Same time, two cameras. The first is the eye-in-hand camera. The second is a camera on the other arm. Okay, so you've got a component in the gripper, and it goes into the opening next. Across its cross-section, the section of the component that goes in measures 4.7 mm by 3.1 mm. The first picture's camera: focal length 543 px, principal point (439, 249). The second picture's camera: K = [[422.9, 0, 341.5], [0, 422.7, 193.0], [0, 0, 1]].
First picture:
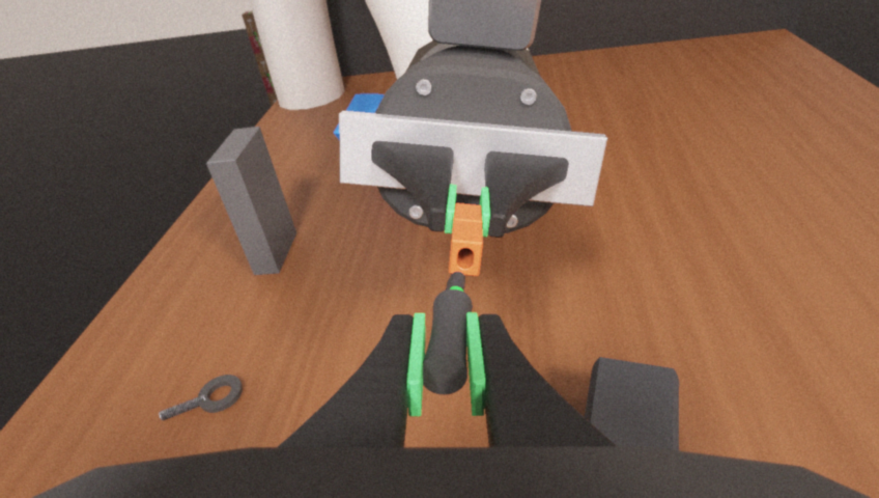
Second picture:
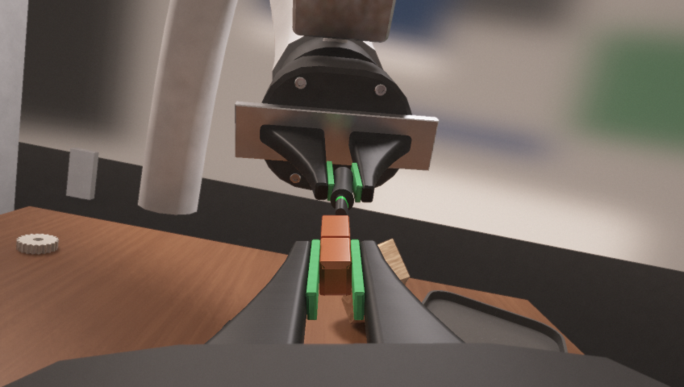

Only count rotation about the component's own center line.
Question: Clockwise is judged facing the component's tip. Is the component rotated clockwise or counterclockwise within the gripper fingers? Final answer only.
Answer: Counterclockwise
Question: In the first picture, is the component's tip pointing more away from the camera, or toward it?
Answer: Away
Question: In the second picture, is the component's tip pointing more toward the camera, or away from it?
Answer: Toward
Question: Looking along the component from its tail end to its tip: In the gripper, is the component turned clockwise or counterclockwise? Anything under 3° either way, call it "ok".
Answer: Clockwise
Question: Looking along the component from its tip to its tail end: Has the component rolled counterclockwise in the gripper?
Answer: Yes
